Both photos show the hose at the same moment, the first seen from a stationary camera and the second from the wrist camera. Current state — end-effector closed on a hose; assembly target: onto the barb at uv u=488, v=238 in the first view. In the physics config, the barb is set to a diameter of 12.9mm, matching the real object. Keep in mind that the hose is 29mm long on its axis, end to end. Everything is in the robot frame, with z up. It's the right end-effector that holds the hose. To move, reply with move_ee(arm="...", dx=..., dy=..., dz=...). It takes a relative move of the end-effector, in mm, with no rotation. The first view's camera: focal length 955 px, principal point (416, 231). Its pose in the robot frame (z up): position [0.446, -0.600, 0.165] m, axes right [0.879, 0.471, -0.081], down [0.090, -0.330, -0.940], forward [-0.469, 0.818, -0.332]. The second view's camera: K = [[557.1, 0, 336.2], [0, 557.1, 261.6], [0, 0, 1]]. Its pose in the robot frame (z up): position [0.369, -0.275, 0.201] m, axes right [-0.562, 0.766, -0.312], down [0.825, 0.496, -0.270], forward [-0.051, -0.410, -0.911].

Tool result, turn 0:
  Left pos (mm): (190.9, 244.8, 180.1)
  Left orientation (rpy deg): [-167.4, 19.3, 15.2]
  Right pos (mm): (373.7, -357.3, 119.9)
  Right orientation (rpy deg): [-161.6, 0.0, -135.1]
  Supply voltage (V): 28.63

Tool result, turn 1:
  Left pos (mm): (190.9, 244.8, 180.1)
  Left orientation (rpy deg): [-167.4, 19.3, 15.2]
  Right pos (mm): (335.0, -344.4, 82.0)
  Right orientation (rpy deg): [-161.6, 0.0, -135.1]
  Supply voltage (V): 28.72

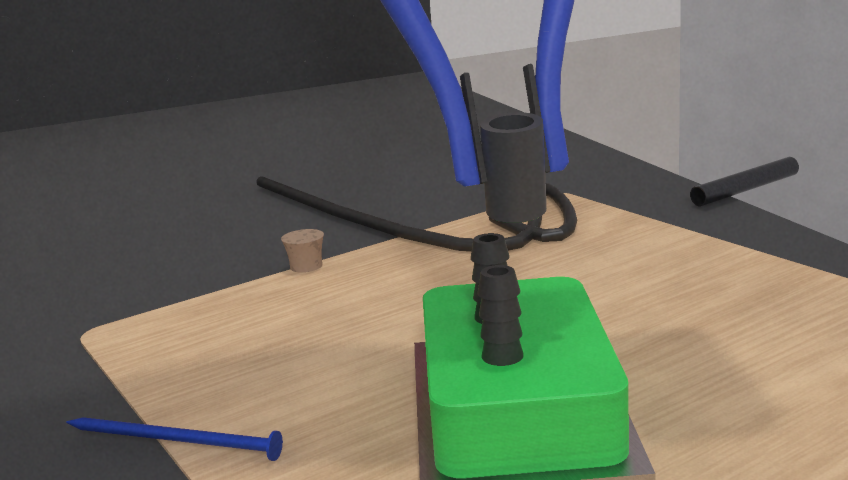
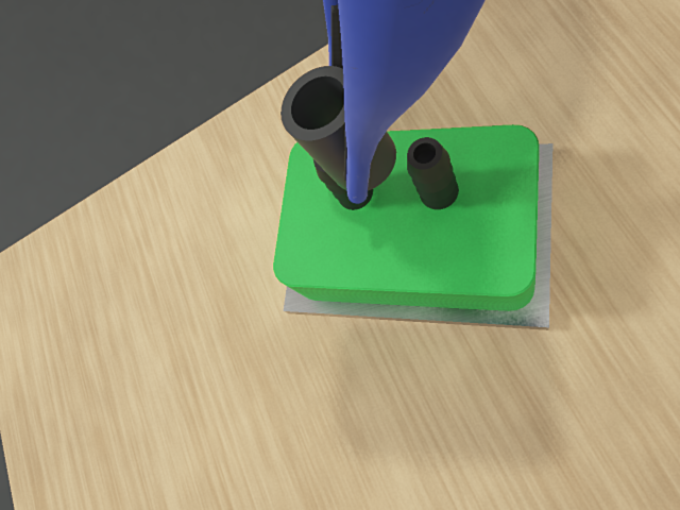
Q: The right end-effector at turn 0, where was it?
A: (373.7, -357.3, 119.9)
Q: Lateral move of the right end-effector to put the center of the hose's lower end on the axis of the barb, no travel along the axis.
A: move_ee(arm="right", dx=-13.6, dy=7.8, dz=0.0)
